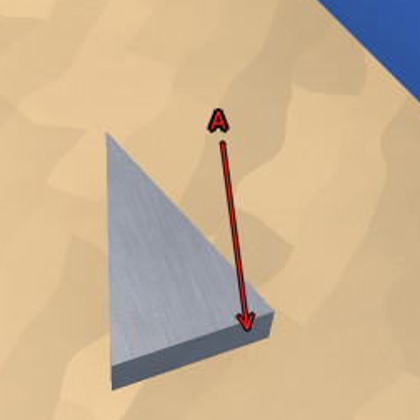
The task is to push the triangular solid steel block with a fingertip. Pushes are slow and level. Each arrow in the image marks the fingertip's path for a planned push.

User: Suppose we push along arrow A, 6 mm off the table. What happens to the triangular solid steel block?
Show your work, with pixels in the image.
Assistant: The push goes from [222, 143] to [247, 328].
In the image, it goes mostly down.
The center of mass is at [161, 276].
The push's line passes right of the center of mass.
Pushing down, right of the center of mass, turns it clockwise.
Answer: It slides, and turns clockwise by about 20° (seen from above).
